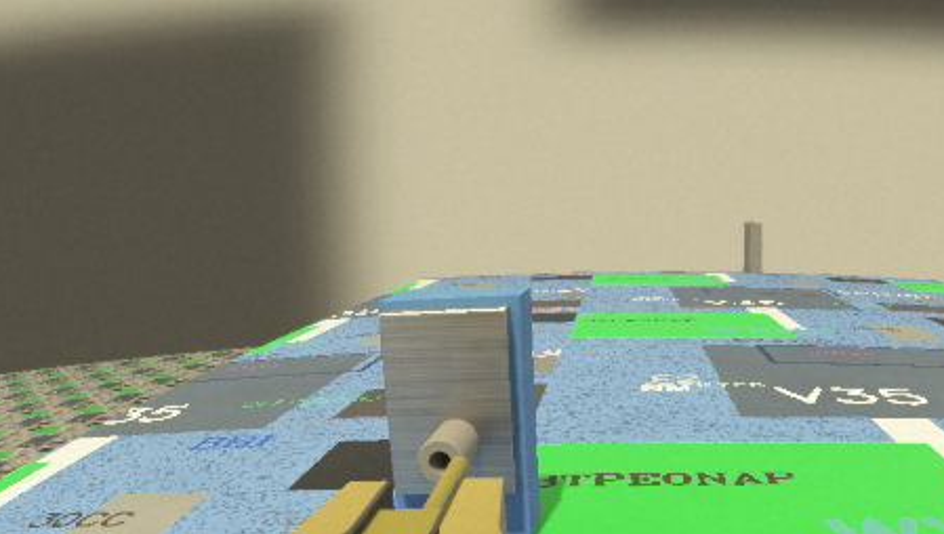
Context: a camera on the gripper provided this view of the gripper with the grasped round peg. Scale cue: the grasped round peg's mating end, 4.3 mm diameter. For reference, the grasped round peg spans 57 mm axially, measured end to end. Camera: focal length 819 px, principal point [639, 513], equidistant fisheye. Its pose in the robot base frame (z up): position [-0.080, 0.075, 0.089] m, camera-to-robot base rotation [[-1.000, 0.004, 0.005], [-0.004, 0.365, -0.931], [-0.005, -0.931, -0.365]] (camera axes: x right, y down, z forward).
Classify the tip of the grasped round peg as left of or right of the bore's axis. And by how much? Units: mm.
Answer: 7.1 mm right

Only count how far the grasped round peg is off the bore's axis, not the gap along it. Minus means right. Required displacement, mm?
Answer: 7.1 mm

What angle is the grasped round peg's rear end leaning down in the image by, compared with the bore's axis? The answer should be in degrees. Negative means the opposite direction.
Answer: -1

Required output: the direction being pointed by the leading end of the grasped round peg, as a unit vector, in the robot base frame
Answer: [0.05, -1.00, -0.02]

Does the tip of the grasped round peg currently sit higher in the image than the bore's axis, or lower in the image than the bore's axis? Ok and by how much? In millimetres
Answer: 2.8 mm higher

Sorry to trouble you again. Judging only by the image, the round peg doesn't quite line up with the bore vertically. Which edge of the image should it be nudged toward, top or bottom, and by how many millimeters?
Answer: Bottom, 2.8 mm

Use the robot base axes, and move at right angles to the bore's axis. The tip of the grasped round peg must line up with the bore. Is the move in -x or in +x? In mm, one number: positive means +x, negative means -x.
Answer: +7.2

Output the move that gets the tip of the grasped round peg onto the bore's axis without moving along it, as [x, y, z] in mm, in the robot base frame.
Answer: [7.2, 0.0, -2.8]

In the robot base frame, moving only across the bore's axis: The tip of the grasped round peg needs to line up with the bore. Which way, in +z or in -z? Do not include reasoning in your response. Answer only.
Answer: -z

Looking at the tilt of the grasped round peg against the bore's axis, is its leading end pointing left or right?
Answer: left

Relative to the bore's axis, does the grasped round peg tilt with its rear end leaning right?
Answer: yes
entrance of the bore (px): [440, 463]
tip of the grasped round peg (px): [459, 465]
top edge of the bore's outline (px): [439, 451]
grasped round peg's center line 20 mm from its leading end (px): [442, 495]
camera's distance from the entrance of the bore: 19.2 cm
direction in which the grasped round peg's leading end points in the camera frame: [-0.04, -0.35, 0.94]
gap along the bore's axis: 10.5 mm
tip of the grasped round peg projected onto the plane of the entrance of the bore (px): [469, 451]
